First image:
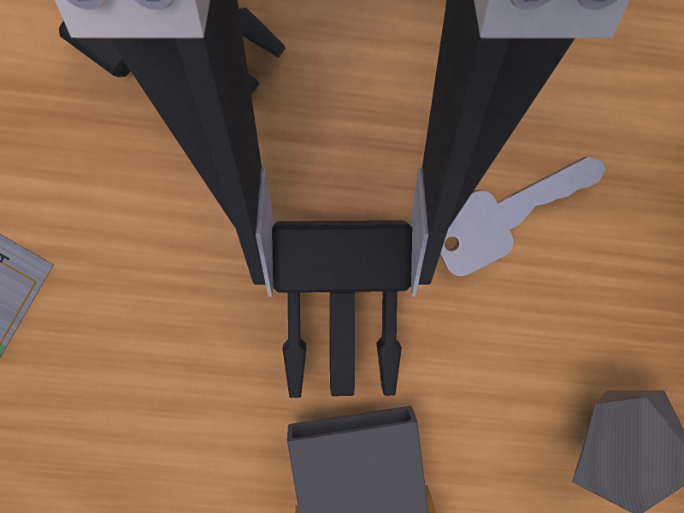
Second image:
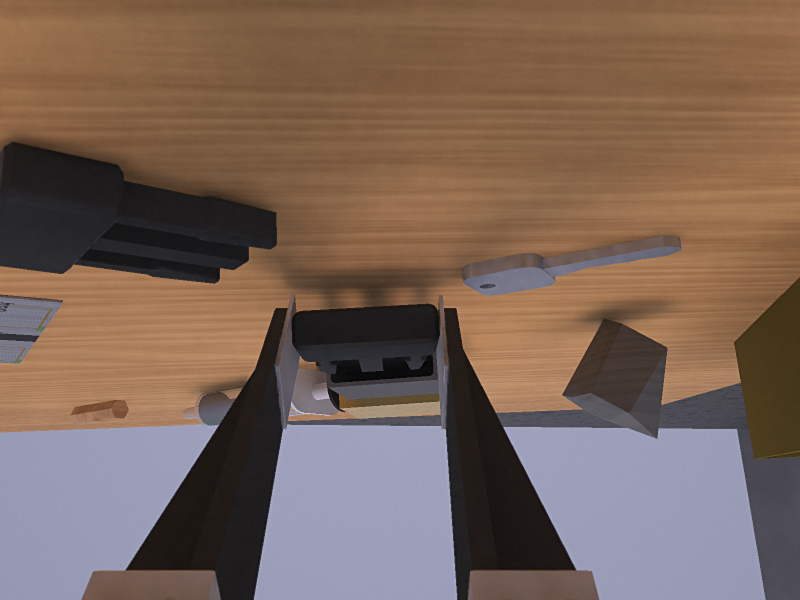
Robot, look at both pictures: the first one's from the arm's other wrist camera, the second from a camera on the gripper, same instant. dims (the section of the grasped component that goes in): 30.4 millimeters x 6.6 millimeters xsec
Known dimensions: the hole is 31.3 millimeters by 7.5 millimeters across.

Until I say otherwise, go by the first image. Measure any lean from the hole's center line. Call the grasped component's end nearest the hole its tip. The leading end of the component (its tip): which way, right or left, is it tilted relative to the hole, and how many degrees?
Left, 8°
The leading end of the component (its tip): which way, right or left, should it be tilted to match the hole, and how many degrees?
Right, 8°
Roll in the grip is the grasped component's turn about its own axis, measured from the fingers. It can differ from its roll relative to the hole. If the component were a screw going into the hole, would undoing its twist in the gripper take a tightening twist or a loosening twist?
It would take a tightening twist of 3 degrees.
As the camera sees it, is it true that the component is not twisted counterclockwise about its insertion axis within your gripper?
No
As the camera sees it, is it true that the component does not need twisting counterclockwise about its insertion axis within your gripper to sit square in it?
Yes
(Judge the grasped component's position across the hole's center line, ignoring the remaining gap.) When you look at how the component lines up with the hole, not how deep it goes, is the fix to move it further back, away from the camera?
No
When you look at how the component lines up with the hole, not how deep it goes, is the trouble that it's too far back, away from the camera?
Yes
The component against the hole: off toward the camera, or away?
away
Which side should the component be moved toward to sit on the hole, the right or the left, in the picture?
right
